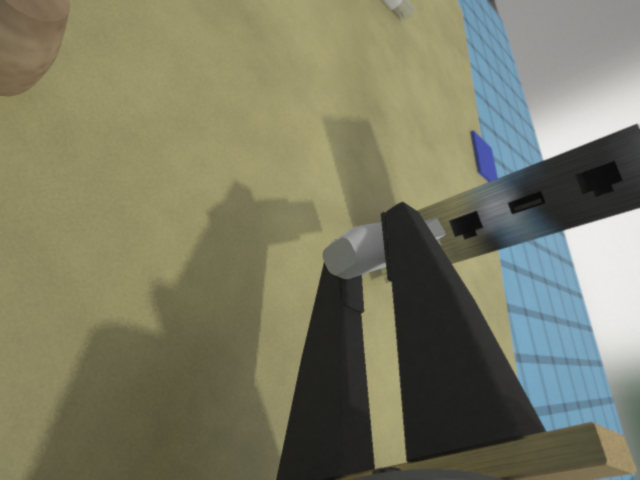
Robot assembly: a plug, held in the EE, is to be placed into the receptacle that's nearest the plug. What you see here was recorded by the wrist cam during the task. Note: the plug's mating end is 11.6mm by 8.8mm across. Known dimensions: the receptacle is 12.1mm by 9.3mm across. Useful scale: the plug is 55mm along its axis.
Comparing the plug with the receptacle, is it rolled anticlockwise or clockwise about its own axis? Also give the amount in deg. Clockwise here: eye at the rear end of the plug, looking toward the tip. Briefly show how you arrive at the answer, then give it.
Across its tip, its midline runs from (423, 223) to (434, 244)
Matched to the receptacle, that would run from (424, 222) to (432, 245)
So it's rolled about 10° anticlockwise
Answer: anticlockwise, 10°
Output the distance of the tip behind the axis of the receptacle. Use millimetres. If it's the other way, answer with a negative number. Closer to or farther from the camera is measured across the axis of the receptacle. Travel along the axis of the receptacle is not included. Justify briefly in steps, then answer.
Tip at (428, 233), receptacle at (465, 224)
Gap along the axis ≈ 23.7 mm
Pushed straight in, it lands at (453, 225)
Its miss has a component of 11.6 px away from the viewer
Scale that way ≈ 2.44 px/mm
Offset = 11.6 / 2.44 = 4.8 mm
Answer: 4.8
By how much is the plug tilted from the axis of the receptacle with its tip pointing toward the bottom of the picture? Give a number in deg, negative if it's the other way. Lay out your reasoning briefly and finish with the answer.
Tip at (428, 233)
50 mm back along its center line: (350, 253)
If it were straight, that would be at (352, 260)
The difference has a component of 7.2 px toward the top of the picture
At about 3.64 px/mm, that's 7.2 / 3.64 = 2.0 mm
Its rear end leans asin(2.0 / 50) = 2° that way, so its tip points toward the bottom of the picture
Answer: 2
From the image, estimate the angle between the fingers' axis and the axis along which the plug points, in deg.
56°
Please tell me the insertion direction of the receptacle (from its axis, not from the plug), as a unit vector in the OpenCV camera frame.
[0.60, -0.16, 0.78]
